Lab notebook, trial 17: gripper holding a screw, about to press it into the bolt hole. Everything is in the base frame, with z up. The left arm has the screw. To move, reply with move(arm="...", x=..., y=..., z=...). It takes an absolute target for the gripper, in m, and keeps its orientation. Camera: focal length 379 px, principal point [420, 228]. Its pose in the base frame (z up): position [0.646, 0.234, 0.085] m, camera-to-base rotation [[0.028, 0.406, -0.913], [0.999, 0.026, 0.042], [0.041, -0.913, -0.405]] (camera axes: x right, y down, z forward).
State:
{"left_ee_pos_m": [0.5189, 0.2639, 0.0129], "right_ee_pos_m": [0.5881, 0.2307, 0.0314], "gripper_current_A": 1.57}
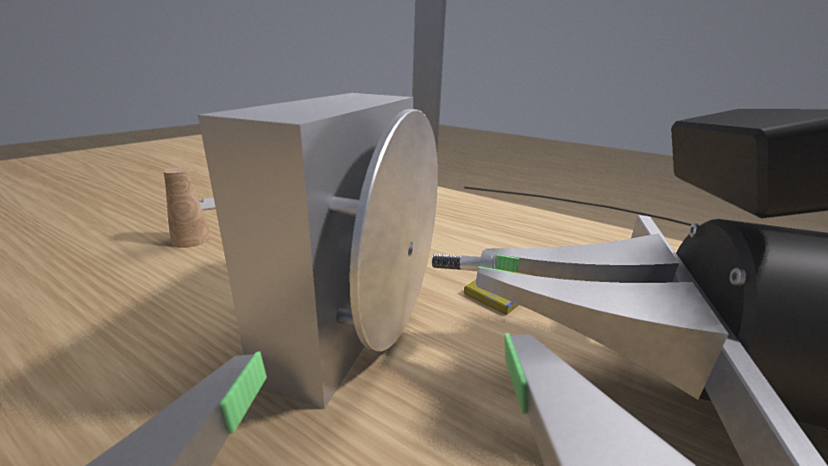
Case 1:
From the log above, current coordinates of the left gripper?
[0.5189, 0.2639, 0.0129]
